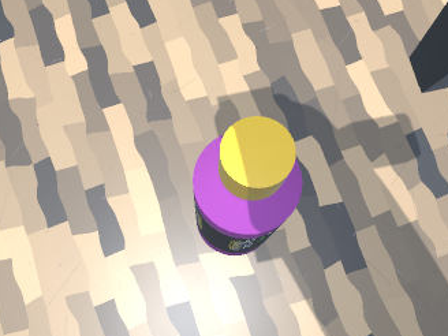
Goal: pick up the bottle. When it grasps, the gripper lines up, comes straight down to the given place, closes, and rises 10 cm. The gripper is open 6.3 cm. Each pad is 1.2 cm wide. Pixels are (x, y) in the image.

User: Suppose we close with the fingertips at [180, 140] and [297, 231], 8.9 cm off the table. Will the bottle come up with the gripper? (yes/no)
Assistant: yes
